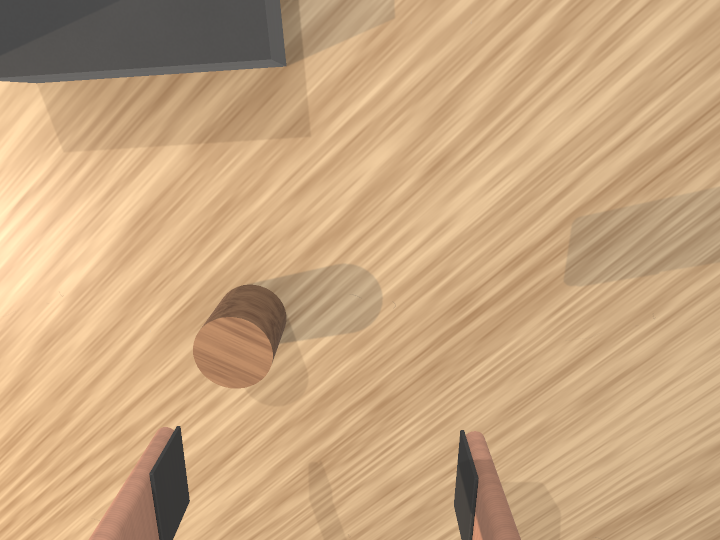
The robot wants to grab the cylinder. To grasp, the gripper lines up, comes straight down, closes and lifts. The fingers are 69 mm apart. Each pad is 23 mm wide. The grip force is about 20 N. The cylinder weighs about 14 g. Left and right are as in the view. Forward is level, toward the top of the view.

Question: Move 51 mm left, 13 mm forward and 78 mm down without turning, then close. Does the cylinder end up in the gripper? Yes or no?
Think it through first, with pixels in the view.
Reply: Open fingertips: [119, 300] and [293, 302]
Their height above the table: 17 mm
Way in: clear.
The fingers overlap it by 17 mm from their tips.
Width at the pads: 28 mm
Once gripped, the pads press on it about 15° from head-on.
Weight: about 14 g
Center of mass: [243, 333], 10 mm horizontally from the middle of where it's gripped
The pads can hold that.
Answer: Yes
